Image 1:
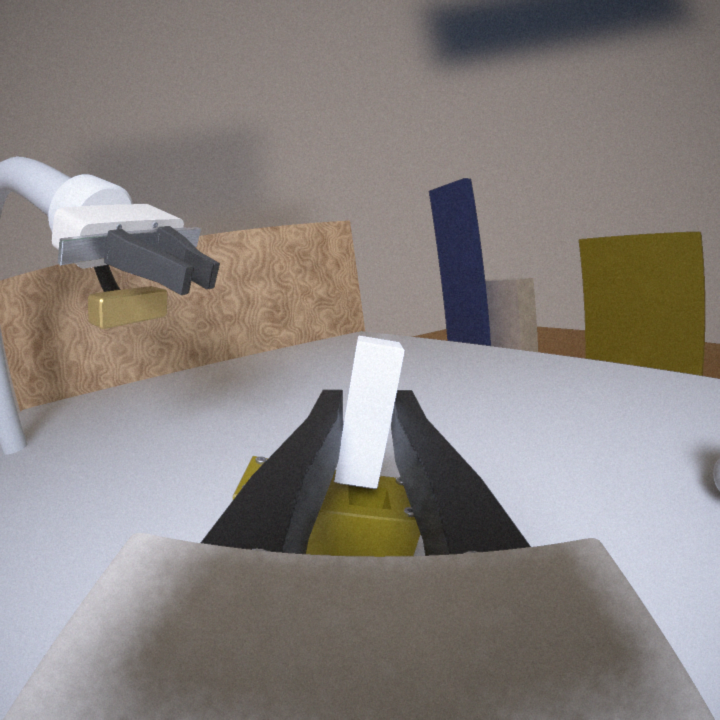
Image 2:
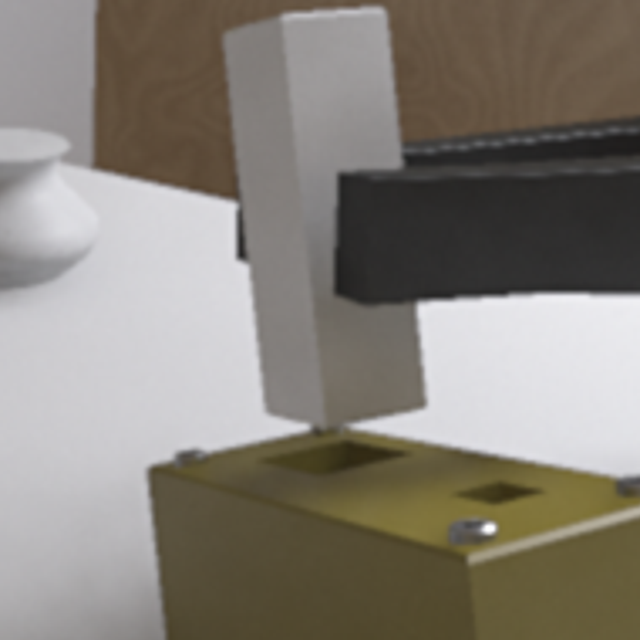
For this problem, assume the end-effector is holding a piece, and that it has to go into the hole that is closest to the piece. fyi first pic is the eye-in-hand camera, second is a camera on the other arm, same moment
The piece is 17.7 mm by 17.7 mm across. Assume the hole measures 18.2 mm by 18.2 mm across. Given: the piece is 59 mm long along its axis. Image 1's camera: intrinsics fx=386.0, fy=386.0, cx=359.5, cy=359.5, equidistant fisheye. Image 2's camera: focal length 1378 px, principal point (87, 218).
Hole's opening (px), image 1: (369, 496)
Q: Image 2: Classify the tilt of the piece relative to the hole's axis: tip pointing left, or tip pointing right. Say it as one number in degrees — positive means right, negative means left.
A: -0.2
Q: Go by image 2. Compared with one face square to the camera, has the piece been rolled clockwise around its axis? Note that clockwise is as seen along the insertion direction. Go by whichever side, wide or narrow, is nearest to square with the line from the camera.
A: No
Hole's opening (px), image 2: (333, 457)
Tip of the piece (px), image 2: (344, 412)
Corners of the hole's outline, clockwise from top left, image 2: (253, 460), (346, 439), (416, 453), (318, 476)
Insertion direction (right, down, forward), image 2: [0.12, 0.99, 0.02]
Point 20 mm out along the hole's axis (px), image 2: (319, 330)
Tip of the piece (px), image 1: (356, 476)
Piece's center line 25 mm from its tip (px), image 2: (326, 248)
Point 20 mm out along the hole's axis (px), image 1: (377, 456)
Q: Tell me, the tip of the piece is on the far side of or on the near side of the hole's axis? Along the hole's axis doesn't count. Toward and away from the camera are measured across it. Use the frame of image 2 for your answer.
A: Near side
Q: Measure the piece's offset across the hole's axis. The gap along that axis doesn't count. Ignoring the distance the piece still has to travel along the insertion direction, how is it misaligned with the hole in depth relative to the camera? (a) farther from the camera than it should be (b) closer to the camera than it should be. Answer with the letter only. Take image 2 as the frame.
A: b
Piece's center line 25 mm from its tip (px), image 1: (365, 423)
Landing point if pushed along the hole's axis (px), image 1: (352, 491)
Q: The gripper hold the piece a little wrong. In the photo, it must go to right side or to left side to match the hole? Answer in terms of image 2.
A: Left side
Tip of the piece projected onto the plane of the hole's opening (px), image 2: (350, 465)
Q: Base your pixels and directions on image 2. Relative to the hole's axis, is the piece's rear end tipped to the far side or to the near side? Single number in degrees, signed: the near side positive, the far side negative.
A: 0.6
